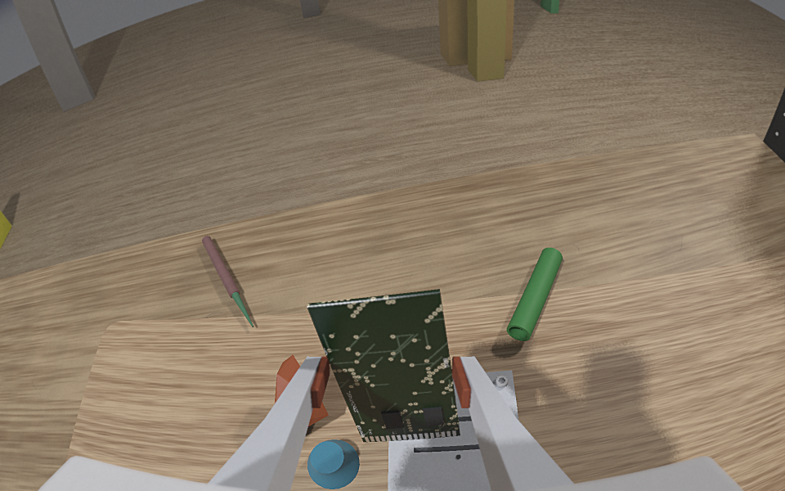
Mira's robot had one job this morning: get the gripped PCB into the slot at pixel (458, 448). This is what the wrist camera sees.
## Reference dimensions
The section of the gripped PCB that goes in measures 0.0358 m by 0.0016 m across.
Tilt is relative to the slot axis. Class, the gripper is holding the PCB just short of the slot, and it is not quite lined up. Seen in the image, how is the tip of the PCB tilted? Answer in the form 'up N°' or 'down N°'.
down 15°
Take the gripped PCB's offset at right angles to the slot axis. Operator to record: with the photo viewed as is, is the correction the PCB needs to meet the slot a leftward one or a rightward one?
Rightward
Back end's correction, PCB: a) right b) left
a
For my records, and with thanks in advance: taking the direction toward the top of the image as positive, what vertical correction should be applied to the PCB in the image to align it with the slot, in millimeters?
+1 mm
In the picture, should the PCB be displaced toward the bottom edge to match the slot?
No
